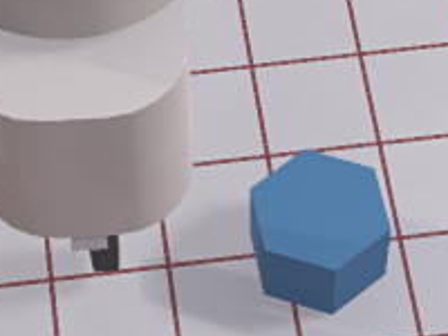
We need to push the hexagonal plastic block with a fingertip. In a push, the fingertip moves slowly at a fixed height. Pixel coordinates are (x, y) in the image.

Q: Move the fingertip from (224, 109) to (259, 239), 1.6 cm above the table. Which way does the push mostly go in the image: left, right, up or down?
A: down

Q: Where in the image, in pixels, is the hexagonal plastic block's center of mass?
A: (318, 231)

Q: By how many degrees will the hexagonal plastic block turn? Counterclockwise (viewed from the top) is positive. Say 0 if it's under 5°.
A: 37
